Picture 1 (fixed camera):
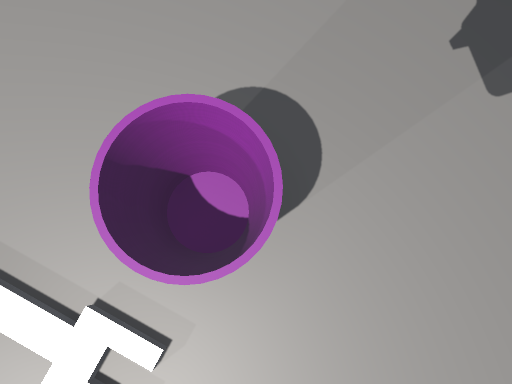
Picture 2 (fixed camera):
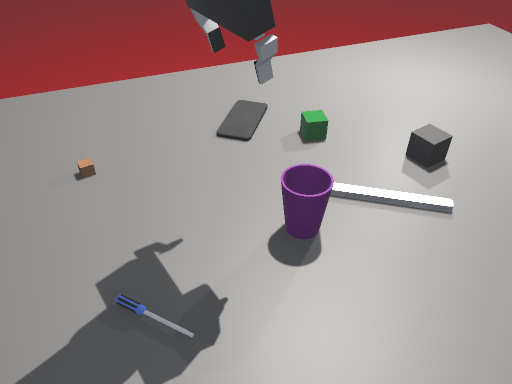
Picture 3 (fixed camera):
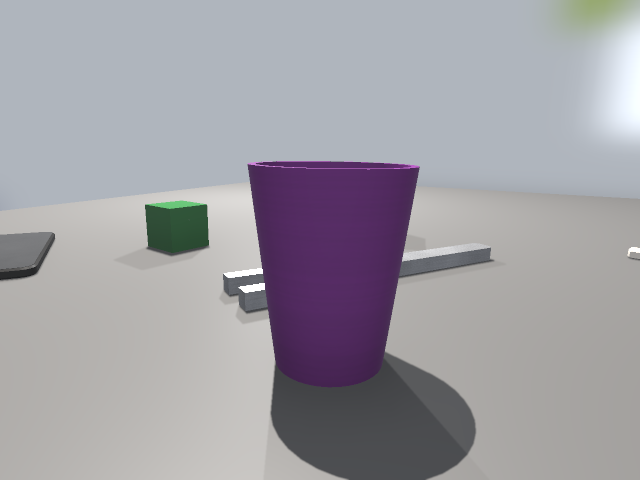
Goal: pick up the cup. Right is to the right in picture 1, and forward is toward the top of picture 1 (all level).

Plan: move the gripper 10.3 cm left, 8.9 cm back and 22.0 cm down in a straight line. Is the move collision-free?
Yes
